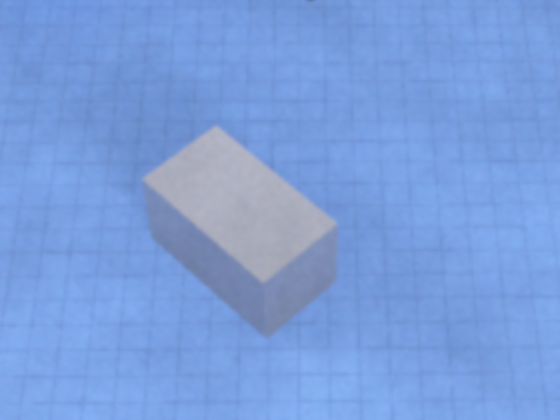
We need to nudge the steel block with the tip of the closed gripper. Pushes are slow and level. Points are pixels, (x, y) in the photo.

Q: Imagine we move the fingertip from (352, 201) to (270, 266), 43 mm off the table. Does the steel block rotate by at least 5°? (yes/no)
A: yes
